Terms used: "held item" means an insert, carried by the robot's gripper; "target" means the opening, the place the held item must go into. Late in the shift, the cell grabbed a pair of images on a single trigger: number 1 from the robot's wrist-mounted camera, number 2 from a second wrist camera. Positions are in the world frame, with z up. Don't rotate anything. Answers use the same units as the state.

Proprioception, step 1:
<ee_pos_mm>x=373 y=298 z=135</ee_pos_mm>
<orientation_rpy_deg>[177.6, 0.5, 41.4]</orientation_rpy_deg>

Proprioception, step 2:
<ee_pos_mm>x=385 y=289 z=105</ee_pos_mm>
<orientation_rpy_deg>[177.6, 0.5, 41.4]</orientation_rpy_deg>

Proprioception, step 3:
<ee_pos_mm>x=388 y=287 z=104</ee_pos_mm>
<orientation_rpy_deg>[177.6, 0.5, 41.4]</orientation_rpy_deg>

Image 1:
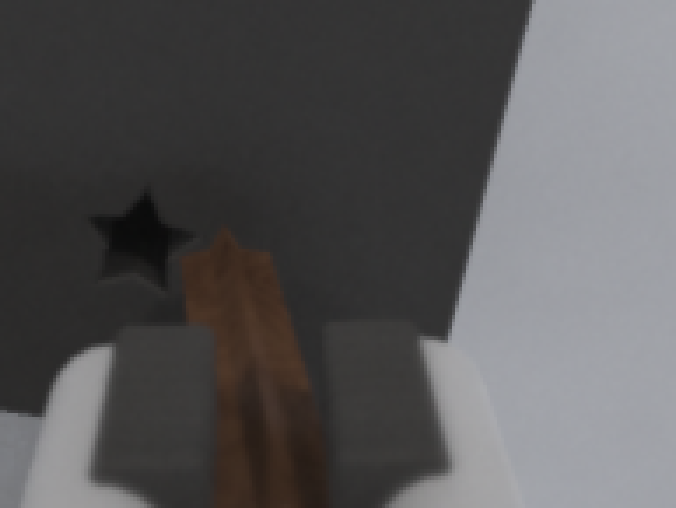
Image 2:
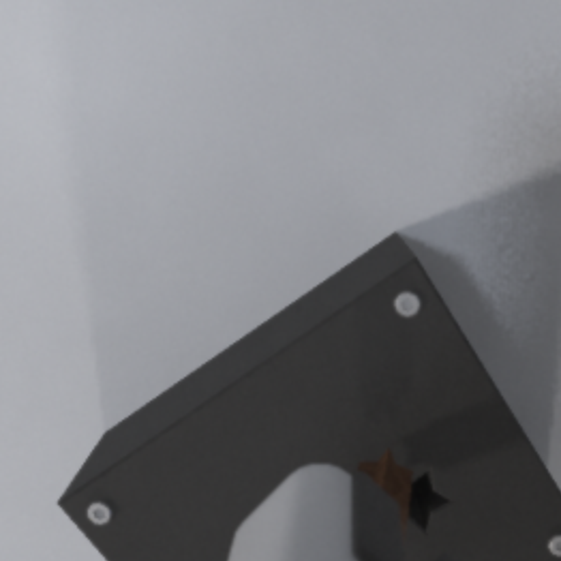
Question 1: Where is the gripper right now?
x=388 y=287 z=104

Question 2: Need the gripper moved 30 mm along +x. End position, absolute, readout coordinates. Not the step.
x=418 y=287 z=104

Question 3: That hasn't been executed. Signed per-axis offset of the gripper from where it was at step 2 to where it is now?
x=3 y=-2 z=-1
